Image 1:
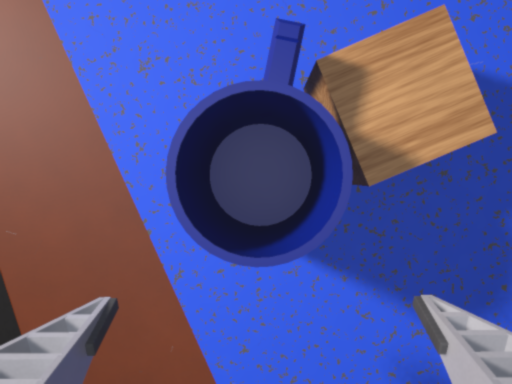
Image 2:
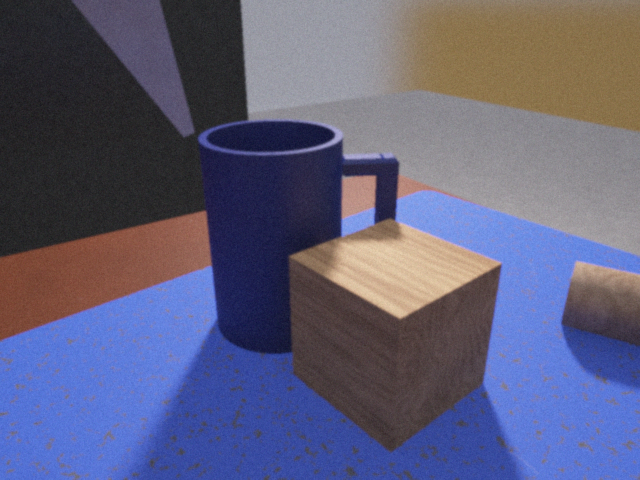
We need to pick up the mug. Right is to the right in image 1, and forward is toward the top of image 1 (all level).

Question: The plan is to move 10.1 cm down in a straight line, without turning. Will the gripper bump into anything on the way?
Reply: No
